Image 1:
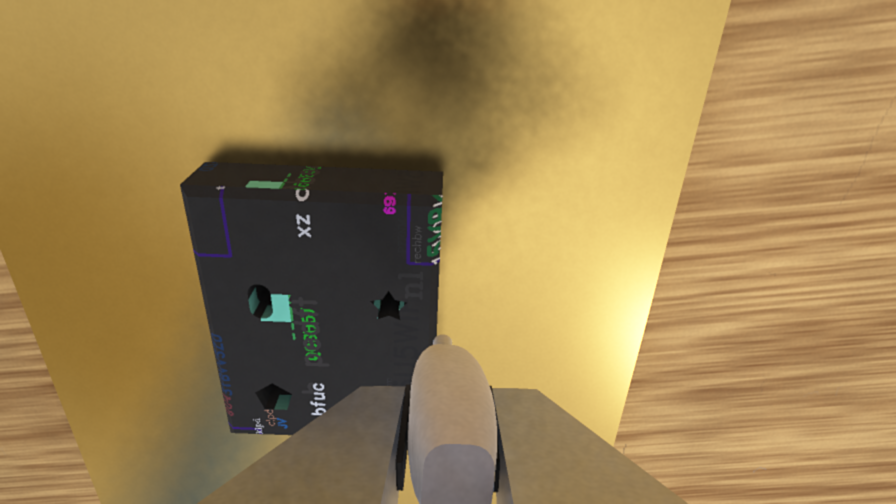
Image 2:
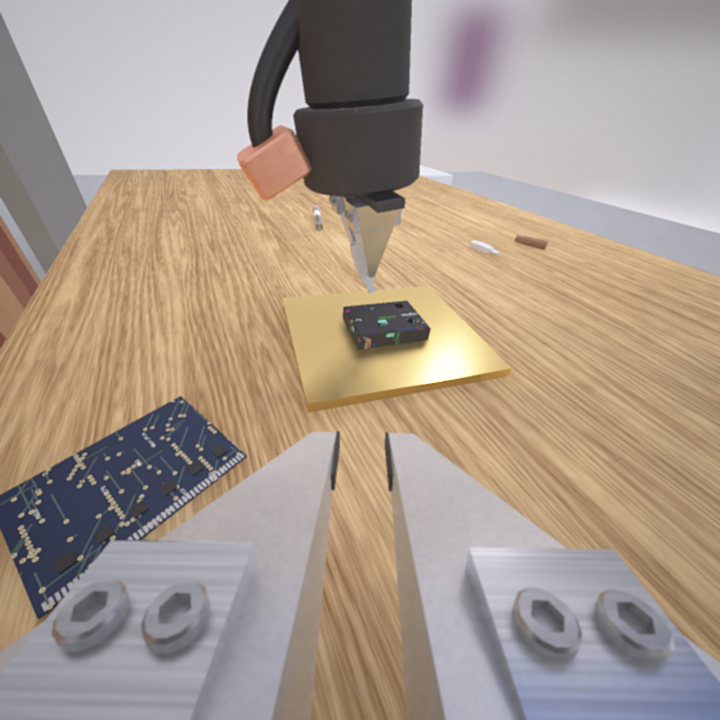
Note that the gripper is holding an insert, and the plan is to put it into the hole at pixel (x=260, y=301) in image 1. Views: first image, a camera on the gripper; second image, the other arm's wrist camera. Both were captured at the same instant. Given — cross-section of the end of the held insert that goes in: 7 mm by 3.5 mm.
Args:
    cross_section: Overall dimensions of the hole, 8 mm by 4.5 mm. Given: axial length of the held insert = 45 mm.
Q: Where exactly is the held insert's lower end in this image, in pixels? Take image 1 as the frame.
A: (441, 352)
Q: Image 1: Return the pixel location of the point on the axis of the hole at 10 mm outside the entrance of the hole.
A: (243, 333)
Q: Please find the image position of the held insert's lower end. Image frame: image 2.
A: (372, 291)
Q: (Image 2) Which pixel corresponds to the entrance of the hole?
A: (382, 324)
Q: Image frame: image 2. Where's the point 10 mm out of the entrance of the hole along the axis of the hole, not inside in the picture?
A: (383, 313)
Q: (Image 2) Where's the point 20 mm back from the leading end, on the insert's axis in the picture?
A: (365, 271)
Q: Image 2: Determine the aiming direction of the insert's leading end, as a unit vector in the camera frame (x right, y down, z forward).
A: [0.31, 0.69, 0.65]
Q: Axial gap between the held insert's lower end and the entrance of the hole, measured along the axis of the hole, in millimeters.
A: 10.3 mm
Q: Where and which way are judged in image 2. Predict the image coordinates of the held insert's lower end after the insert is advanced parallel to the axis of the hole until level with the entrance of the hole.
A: (371, 302)
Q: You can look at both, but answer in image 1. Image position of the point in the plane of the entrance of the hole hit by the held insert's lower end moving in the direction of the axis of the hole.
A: (442, 319)
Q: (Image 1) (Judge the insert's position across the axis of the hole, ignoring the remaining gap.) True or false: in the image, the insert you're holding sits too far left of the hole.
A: False
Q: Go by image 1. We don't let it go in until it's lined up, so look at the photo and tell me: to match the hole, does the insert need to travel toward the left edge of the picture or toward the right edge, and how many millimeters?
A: Toward the left edge, 35.0 mm
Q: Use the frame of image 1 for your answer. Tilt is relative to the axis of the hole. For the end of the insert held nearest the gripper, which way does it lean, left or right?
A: left
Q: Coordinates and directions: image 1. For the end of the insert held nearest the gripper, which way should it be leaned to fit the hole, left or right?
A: right
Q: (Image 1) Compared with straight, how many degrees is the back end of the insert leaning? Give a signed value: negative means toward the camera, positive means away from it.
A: -22°
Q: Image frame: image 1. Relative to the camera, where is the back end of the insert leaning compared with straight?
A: Toward the camera
